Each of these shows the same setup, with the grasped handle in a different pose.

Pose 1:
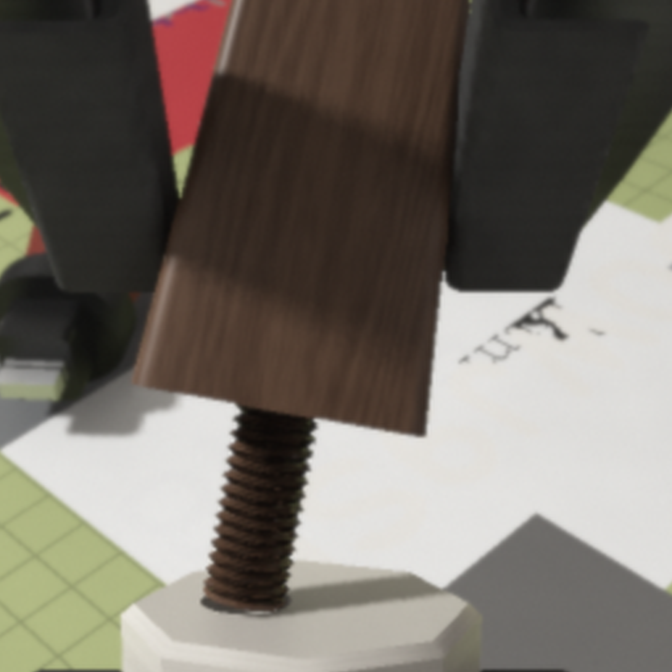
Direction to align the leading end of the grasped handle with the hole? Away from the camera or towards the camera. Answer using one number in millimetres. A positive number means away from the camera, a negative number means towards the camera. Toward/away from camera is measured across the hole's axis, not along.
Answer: 2
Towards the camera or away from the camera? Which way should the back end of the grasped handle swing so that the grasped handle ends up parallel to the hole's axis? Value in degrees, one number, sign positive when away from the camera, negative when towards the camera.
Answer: -1
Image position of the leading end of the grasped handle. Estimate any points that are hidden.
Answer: (243, 599)
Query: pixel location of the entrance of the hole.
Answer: (246, 600)
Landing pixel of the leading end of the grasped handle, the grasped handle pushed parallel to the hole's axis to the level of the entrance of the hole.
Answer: (243, 607)
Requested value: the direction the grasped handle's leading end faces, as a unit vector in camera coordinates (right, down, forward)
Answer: [-0.18, 0.96, 0.23]
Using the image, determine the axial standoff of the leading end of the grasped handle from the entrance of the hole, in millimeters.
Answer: 1

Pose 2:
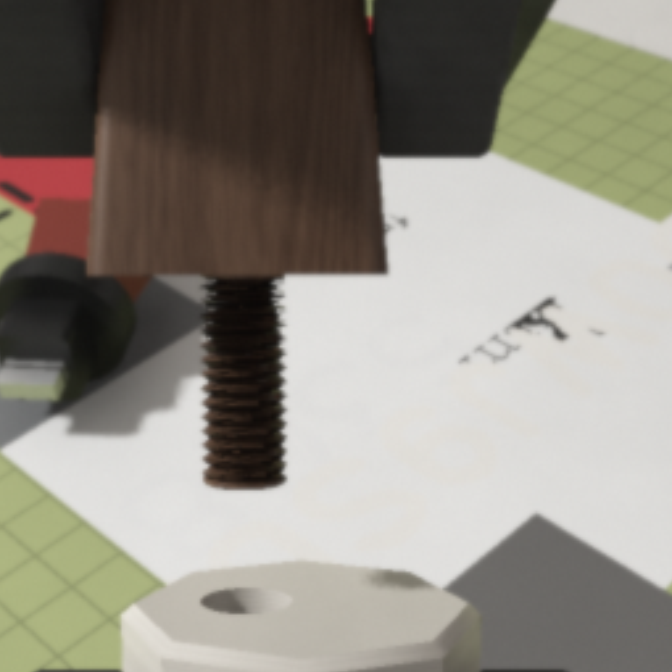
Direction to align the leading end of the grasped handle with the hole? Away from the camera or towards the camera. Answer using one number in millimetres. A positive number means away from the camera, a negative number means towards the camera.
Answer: 0
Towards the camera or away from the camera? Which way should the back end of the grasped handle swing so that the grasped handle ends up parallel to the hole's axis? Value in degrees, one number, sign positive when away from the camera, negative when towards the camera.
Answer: 0
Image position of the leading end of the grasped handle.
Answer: (244, 482)
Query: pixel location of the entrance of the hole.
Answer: (246, 600)
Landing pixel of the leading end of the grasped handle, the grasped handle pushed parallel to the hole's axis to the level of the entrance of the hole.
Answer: (246, 600)
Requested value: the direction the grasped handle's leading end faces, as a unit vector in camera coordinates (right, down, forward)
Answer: [0.00, 0.97, 0.25]
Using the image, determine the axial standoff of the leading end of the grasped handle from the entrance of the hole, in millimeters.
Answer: 11

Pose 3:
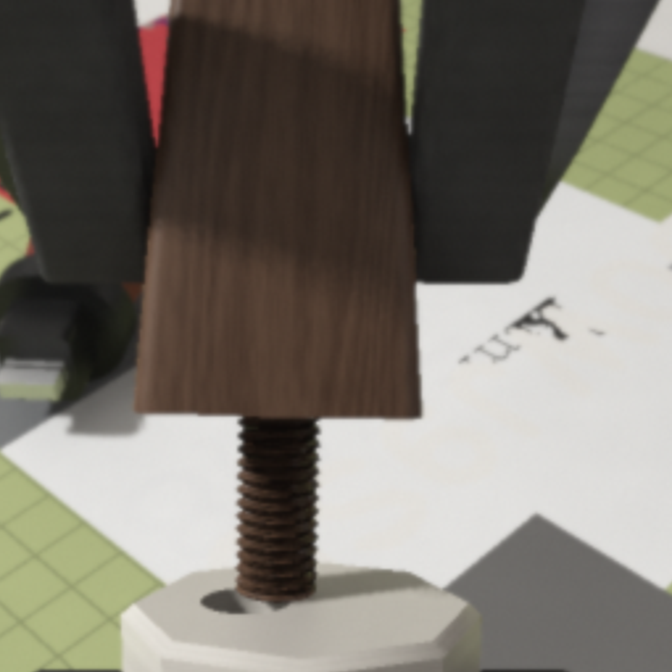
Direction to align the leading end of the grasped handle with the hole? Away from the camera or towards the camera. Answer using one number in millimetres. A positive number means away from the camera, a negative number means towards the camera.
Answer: -2
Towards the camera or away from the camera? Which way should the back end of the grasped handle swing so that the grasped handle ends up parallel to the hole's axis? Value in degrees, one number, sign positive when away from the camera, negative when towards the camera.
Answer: 2
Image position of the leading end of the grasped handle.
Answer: (276, 590)
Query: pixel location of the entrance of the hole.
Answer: (246, 600)
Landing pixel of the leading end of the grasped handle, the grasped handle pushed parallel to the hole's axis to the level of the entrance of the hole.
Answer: (276, 593)
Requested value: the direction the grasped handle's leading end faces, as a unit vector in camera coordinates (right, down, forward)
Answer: [-0.02, 0.96, 0.29]
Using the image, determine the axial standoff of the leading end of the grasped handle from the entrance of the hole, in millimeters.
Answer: 0

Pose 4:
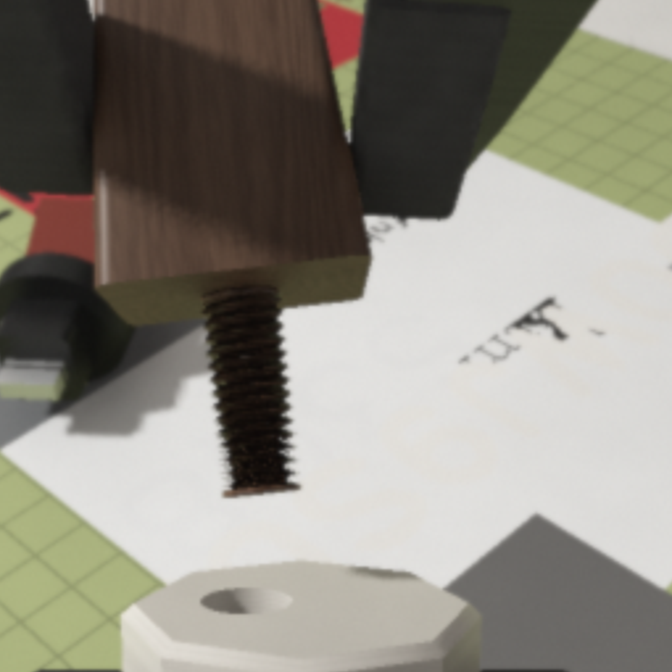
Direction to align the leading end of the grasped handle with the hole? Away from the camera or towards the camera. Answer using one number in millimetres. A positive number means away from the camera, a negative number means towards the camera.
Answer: -4
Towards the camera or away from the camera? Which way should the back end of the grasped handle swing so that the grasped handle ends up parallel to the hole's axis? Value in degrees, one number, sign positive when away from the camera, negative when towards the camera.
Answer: -13
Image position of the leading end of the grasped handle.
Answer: (262, 494)
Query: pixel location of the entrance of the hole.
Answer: (246, 600)
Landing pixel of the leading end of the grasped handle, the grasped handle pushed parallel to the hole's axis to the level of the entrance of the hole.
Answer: (262, 588)
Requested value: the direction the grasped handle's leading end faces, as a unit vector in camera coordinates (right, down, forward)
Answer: [0.11, 0.99, 0.03]
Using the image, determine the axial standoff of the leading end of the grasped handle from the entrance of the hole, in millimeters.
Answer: 9

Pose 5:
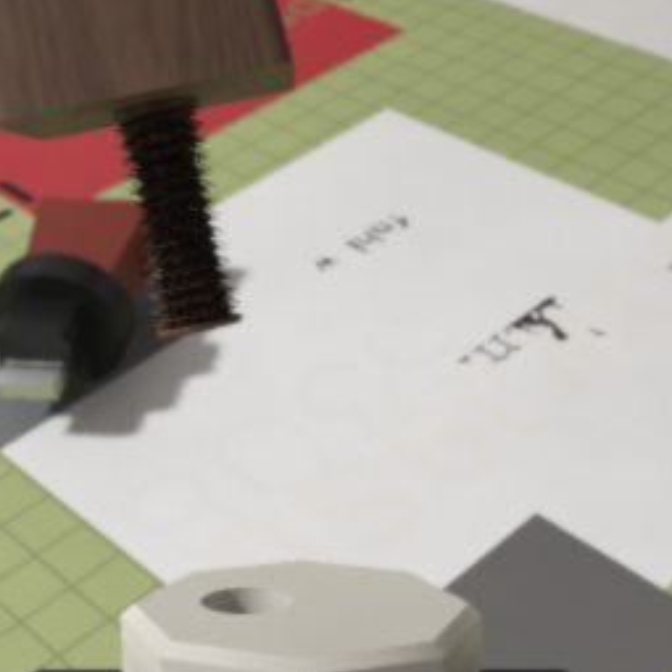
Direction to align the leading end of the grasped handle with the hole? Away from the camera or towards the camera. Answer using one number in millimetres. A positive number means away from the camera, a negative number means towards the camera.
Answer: 0
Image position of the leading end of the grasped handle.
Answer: (201, 328)
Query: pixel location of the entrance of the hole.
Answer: (246, 600)
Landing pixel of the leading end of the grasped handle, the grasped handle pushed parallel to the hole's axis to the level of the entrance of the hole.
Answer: (206, 601)
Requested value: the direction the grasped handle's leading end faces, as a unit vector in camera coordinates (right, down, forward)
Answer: [0.19, 0.95, 0.25]
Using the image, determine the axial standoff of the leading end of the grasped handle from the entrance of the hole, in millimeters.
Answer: 25

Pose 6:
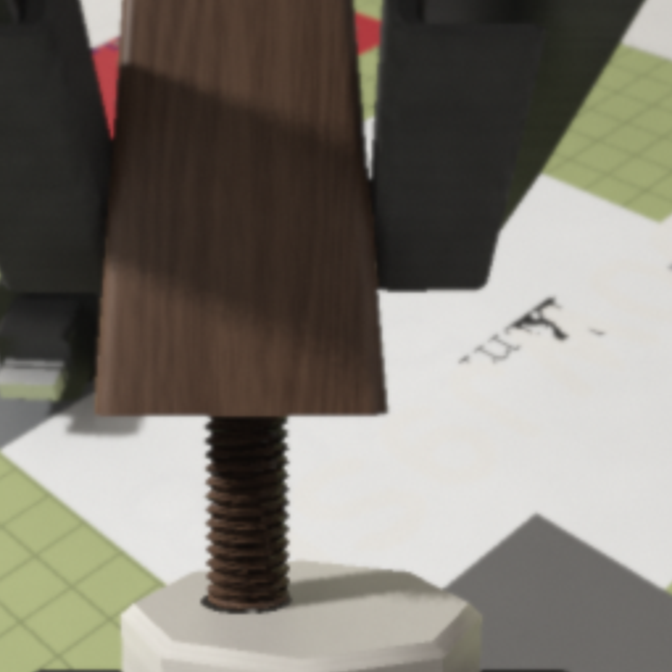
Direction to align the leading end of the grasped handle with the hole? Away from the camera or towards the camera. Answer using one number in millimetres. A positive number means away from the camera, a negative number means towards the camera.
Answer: 0
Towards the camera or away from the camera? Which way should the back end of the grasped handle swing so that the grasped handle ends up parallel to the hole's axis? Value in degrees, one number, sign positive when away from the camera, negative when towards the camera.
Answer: 0
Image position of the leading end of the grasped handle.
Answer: (248, 598)
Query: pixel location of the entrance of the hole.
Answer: (246, 600)
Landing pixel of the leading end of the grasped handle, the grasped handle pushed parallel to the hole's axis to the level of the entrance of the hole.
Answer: (248, 600)
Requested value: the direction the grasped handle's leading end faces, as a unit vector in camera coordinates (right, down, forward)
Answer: [0.00, 0.97, 0.25]
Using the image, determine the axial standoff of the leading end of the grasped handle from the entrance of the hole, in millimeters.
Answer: 0
